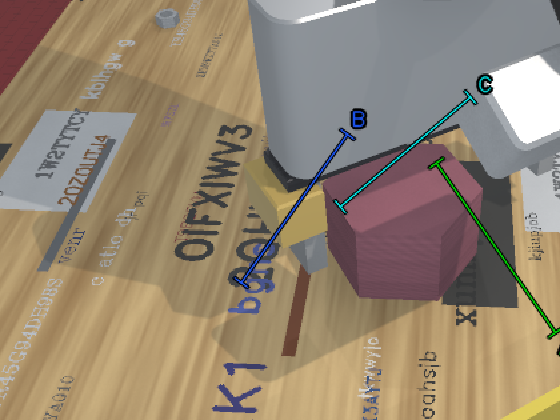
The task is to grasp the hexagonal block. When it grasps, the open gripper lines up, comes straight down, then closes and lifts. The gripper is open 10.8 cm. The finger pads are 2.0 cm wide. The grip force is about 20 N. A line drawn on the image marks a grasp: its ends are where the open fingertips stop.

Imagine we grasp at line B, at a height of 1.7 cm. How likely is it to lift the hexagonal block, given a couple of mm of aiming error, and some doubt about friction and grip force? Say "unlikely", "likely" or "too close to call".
unlikely
